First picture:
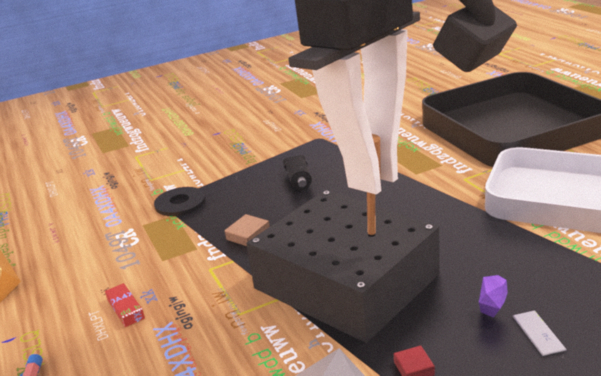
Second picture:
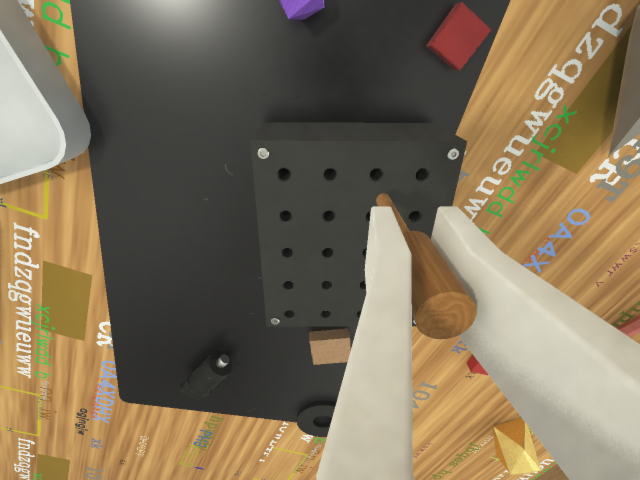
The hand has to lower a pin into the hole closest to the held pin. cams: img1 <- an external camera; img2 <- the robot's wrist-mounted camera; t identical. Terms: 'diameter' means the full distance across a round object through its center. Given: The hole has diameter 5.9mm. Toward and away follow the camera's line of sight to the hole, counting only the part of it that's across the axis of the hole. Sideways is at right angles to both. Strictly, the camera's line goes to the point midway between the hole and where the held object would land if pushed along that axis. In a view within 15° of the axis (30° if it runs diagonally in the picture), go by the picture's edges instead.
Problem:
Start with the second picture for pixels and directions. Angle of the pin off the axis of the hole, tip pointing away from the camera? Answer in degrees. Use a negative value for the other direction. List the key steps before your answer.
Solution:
If it were straight, the pin would be seen about 26° from end-on
It's seen about 23° from end-on
Its rear end leans 26 - 23 = 3° towards the camera, so its tip points away from the camera
Answer: +3

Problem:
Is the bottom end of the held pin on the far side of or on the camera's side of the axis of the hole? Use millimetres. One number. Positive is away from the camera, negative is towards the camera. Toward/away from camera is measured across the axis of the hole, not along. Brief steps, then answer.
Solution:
The second picture: tip at (382, 199), hole at (376, 174)
The first picture: tip at (371, 232), hole at (377, 257)
Let g be the gap along the axis, d the offset away from the second picture's camera, and s the offset to the right in the second picture
s ≈ -2.4 mm
In the second picture it looks 10.5 mm out along the axis: 0.37 g + 0.93 d + 0.02 s = 10.5
In the first picture it looks 17.6 mm out along the axis: 0.82 g + 0.07 d - 0.57 s = 17.6
Solving: g = 19.5 mm, d = 3.6 mm
Answer: +3.6
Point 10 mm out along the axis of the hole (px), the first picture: (377, 245)
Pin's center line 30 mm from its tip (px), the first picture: (371, 196)
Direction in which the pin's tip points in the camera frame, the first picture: [0.07, 0.87, 0.50]
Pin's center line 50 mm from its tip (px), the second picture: (415, 260)
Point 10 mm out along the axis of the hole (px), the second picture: (380, 182)
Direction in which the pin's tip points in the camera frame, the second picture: [0.00, -0.45, 0.89]
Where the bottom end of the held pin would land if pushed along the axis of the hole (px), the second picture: (375, 183)
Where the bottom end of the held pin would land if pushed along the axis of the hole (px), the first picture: (373, 255)
